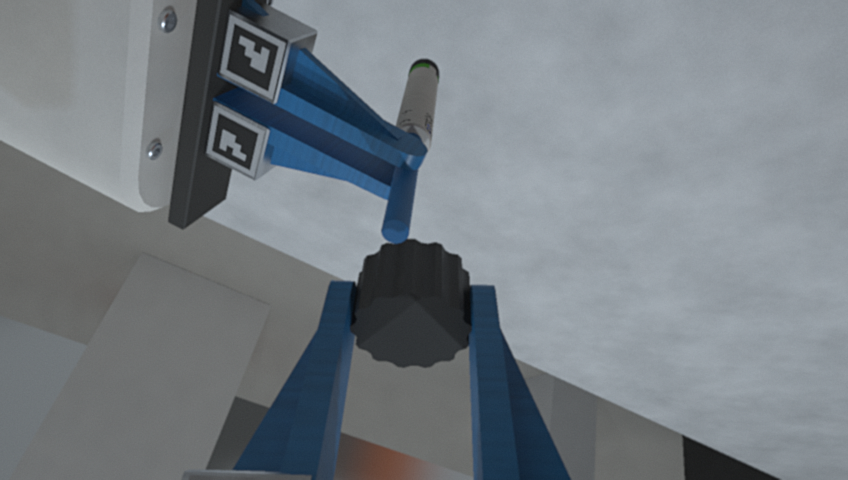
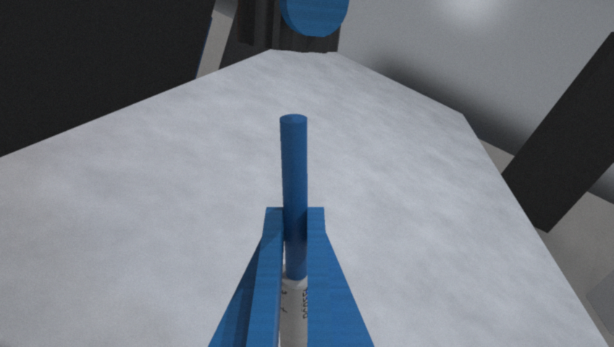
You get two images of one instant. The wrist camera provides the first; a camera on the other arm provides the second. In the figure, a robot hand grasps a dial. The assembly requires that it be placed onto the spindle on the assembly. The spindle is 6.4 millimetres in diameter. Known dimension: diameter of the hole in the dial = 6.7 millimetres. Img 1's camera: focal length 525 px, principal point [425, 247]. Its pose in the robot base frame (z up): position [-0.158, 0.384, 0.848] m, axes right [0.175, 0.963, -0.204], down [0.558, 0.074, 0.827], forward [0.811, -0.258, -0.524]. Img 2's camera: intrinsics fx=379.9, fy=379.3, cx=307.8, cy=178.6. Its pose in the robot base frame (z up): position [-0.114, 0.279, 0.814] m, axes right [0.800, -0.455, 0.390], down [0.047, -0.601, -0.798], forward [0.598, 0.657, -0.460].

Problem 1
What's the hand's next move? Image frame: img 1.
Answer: Swing the dial's back end 3° left and 7° to the near side, pivoting on its leading end. Move the dial 0.006 m left. Then slide it straight on.
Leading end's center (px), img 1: [414, 279]
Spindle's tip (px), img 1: [395, 231]
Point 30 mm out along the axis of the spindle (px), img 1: [377, 325]
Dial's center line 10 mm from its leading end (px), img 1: [412, 317]
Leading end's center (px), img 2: [287, 44]
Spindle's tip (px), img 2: [293, 118]
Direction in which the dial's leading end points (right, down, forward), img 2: [-0.10, 0.90, 0.43]
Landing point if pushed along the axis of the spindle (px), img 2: [289, 110]
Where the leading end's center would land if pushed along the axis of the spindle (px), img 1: [419, 236]
